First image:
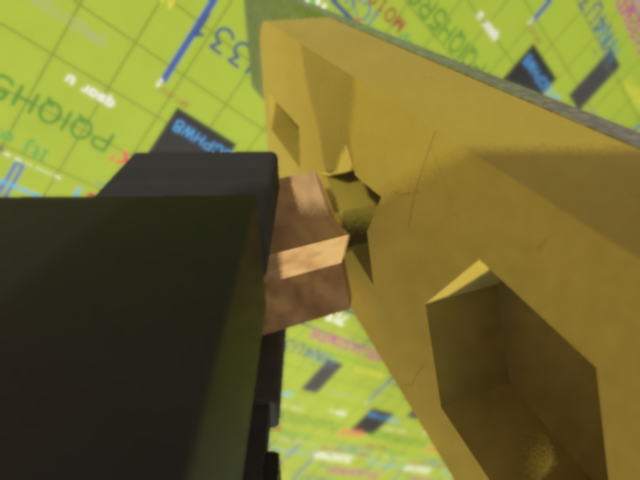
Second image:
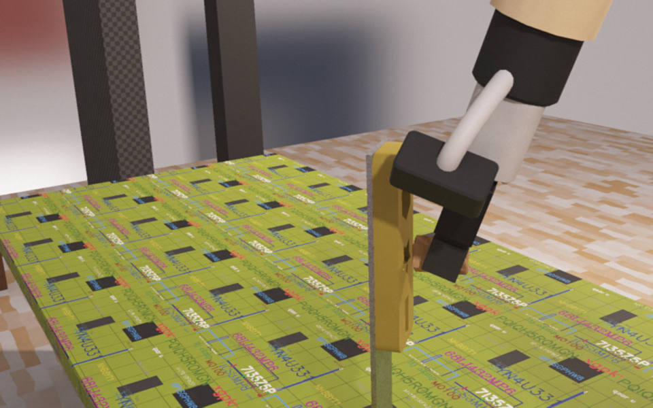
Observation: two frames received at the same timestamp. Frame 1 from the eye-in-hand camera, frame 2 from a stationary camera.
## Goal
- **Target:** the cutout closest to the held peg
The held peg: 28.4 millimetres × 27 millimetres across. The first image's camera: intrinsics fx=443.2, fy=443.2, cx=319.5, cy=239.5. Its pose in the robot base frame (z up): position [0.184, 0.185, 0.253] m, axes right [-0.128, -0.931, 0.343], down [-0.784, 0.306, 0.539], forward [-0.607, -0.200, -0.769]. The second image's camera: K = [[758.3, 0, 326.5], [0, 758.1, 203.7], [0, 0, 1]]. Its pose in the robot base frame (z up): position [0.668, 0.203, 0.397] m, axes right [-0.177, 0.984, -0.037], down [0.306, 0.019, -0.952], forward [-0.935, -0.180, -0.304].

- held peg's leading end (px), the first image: (331, 240)
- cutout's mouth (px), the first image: (347, 208)
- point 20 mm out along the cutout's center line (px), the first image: (253, 226)
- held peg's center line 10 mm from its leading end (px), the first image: (286, 251)
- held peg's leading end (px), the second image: (413, 253)
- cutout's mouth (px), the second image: (406, 258)
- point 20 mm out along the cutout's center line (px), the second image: (432, 260)
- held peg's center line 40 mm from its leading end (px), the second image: (466, 257)
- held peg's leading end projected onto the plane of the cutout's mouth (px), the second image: (408, 253)
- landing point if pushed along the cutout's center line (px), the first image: (350, 236)

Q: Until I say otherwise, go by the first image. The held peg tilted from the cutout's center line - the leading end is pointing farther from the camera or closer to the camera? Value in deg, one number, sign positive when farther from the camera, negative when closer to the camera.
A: -2

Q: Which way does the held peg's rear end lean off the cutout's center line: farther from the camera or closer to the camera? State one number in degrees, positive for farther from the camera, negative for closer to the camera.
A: +2

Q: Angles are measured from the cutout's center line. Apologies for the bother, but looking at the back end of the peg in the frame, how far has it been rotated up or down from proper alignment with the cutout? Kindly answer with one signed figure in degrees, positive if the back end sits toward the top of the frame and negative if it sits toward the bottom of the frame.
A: -2°

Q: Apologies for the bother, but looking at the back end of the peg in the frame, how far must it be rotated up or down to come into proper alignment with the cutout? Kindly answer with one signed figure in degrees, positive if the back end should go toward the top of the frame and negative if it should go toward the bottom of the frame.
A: +2°

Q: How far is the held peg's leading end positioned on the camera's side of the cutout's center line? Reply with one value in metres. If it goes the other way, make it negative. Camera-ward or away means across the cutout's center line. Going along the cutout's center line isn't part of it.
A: -0.002

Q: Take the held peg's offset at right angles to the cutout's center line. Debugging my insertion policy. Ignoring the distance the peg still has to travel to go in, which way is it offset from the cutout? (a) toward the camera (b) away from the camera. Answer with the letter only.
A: b

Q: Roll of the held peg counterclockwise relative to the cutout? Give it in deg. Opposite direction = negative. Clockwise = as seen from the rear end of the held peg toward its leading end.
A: +3
